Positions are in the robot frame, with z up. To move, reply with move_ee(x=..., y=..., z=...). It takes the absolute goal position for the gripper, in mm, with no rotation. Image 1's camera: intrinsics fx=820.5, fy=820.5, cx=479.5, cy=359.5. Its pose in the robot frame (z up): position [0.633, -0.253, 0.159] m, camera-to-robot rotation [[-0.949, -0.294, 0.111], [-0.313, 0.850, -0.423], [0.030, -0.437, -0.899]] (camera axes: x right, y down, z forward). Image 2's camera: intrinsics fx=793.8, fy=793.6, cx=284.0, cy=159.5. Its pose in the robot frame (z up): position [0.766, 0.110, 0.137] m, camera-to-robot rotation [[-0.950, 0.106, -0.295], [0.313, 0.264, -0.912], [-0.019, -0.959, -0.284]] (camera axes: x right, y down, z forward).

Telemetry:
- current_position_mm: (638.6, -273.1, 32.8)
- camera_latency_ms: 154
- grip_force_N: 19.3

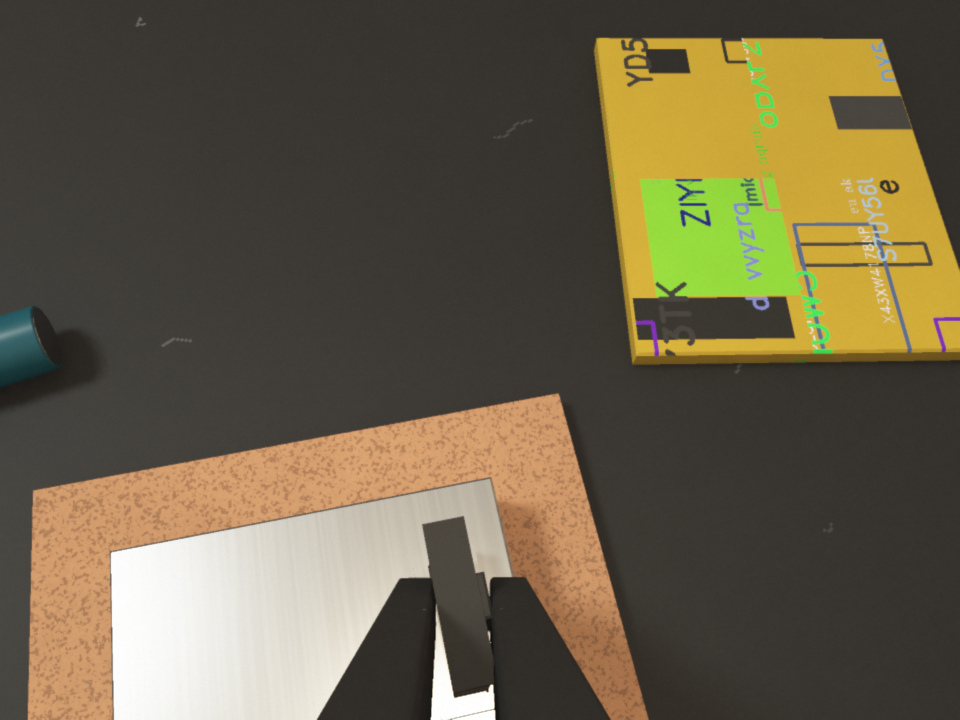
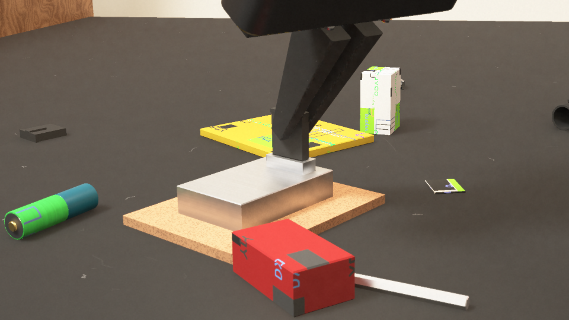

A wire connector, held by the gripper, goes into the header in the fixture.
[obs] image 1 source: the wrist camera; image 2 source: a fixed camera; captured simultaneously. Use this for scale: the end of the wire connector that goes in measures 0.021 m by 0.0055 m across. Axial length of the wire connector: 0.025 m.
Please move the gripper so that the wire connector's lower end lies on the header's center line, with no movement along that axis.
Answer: move_ee(x=638.6, y=-273.1, z=32.8)
